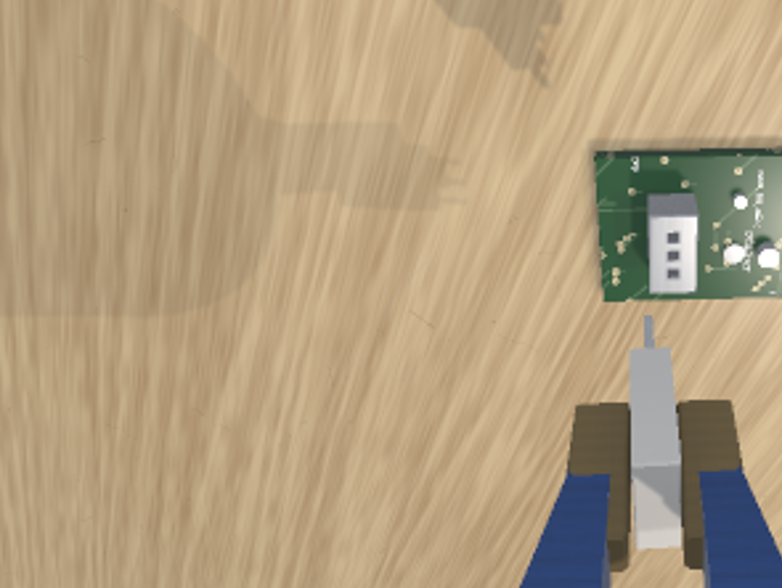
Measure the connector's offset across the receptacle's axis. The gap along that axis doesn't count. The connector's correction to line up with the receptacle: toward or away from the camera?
Away

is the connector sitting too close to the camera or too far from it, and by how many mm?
too close to the camera, 8 mm

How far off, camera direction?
8 mm too close to the camera.

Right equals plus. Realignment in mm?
6 mm
